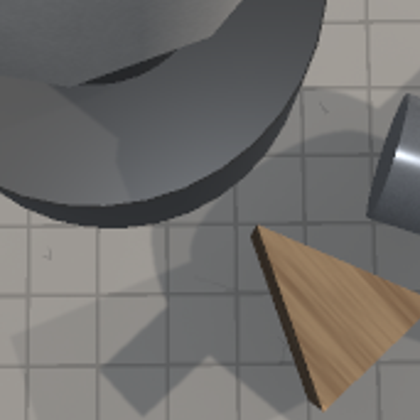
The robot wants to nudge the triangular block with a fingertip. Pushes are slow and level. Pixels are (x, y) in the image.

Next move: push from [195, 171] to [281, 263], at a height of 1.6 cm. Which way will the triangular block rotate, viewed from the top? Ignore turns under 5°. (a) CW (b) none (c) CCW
b
